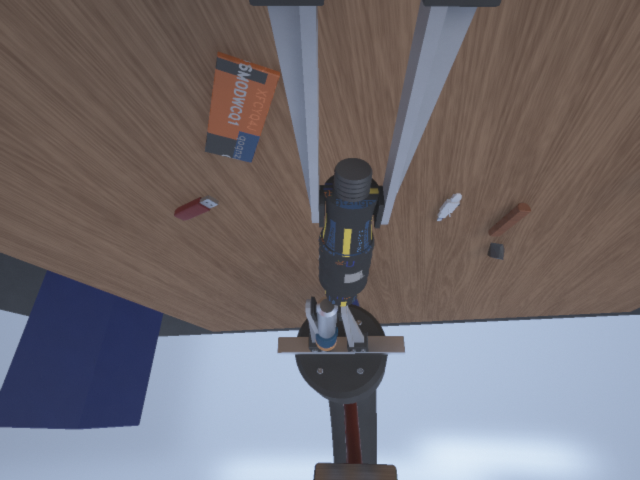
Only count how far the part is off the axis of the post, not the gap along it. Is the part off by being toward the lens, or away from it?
Away from the lens, 7 mm.

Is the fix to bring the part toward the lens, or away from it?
Toward the lens, 7 mm.

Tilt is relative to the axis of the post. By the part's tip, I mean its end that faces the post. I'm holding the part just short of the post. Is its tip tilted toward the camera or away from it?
Toward the camera.

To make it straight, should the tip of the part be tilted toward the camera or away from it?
The tip should be tilted 10° away from the camera.

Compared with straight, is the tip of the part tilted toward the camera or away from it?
The tip is tilted 10° toward the camera.

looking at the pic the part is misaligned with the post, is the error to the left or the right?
to the right

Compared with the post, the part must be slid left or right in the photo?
Left

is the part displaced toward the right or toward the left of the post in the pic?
toward the right
